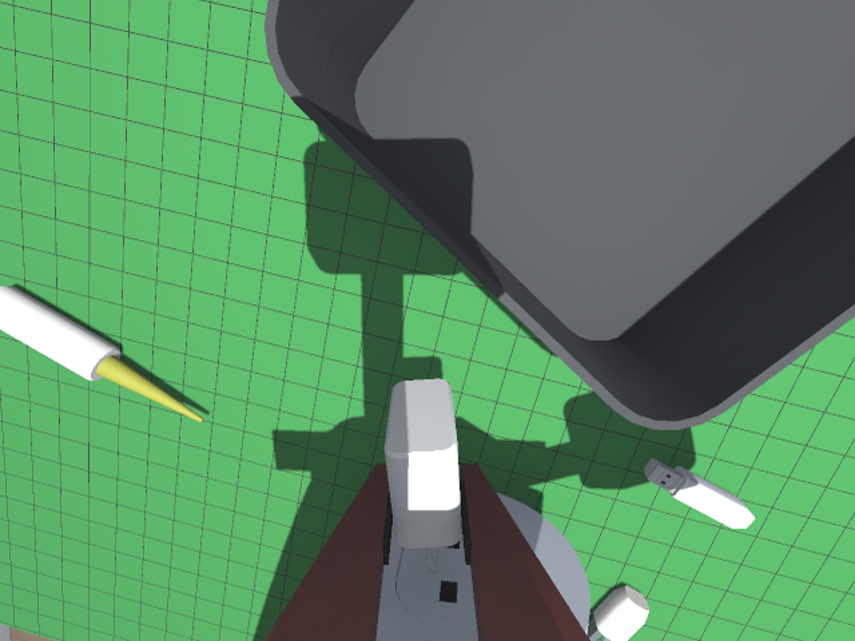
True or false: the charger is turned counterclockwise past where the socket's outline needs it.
True
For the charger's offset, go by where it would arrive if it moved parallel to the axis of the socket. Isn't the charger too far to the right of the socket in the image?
No
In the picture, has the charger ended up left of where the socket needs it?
Yes
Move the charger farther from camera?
No
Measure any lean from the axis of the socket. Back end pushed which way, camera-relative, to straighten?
Away from the camera.
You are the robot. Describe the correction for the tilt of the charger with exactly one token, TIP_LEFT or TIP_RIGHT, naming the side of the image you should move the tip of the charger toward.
TIP_LEFT
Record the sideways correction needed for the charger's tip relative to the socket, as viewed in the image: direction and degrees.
Left, 3.8°
